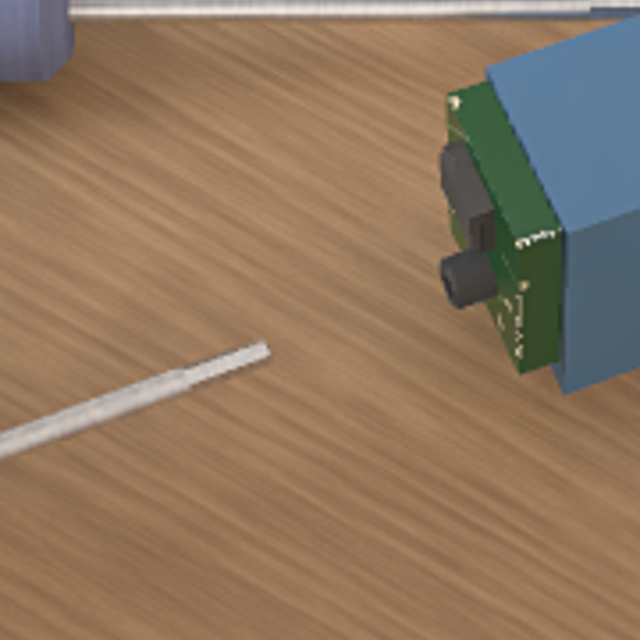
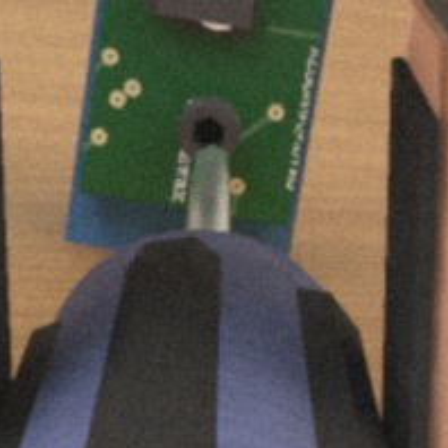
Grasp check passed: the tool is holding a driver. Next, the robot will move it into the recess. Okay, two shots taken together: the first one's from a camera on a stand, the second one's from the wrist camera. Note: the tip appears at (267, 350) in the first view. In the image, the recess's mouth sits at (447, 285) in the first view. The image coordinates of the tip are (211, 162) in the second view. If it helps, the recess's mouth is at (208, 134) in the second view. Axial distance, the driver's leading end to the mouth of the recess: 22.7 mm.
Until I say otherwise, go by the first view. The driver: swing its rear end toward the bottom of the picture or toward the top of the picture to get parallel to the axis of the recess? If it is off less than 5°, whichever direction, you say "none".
none

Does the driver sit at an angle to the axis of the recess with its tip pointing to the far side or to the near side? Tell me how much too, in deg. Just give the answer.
0°

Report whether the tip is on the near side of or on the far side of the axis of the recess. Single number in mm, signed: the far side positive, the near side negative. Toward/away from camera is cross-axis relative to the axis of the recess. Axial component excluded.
-1

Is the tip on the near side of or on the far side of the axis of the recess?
near side

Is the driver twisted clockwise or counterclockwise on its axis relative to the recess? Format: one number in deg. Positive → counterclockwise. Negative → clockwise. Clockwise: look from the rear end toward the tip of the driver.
9
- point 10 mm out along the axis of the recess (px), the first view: (368, 313)
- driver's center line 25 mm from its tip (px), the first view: (62, 425)
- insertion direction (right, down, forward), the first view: [0.90, -0.30, 0.31]
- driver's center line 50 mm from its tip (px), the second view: (204, 279)
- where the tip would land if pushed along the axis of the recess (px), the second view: (216, 126)
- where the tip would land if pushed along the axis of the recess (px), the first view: (449, 285)
